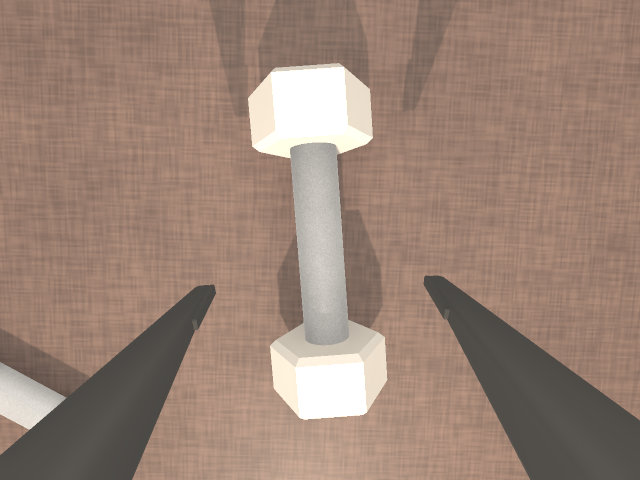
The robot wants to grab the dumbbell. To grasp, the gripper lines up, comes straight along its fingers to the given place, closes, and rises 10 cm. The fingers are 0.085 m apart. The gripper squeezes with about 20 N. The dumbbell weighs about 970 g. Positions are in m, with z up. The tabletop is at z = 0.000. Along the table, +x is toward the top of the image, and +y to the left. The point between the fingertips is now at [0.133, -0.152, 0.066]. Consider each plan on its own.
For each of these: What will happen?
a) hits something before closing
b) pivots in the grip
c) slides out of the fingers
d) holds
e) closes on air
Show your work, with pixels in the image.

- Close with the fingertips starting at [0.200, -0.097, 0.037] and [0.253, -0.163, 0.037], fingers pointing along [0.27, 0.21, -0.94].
Open fingertips: [203, 135] and [341, 20]
Their height above the table: 0.037 m
Way in: clear.
The fingers overlap it by 0.019 m from their tips.
They meet a corner or a slope.
That's too steep for friction to hold.
Answer: c

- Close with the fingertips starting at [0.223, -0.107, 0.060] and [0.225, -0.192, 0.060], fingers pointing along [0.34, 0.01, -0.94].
Open fingertips: [207, 61] and [417, 56]
Their height above the table: 0.060 m
Way in: clear.
Between the pads: nothing. They close 0.007 m short of it.
Answer: e
